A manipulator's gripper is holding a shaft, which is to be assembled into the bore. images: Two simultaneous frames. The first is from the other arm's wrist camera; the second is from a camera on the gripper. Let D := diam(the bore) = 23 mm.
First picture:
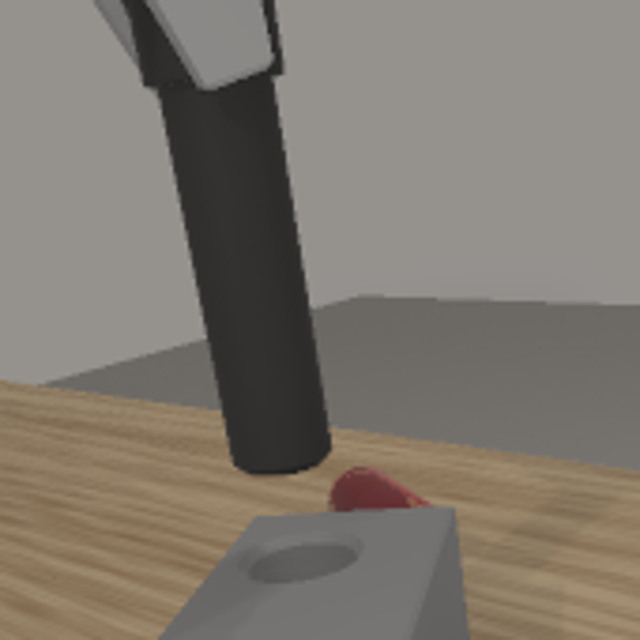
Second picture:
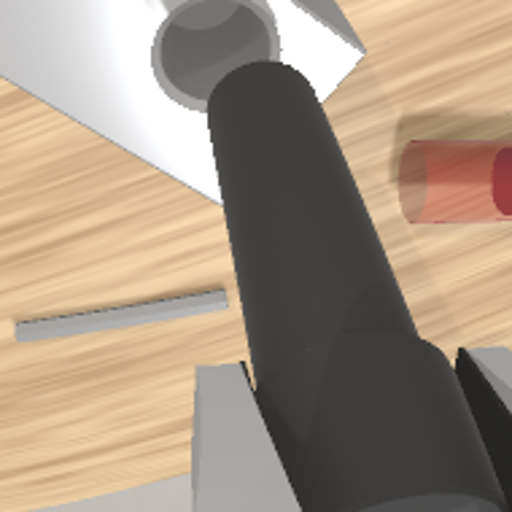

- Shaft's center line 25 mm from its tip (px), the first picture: (262, 343)
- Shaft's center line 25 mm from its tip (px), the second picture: (284, 181)
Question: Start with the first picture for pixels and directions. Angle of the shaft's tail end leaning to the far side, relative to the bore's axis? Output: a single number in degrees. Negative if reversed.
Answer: 0
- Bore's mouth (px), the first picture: (301, 555)
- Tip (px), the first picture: (284, 463)
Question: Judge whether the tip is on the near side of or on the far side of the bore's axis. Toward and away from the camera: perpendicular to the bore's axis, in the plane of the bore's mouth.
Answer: Far side
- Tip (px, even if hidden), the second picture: (260, 106)
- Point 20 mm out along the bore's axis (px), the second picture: (228, 102)
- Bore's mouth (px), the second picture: (216, 55)
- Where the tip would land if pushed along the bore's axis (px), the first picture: (298, 544)
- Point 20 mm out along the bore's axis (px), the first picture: (285, 465)
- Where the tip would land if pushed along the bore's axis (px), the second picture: (246, 63)
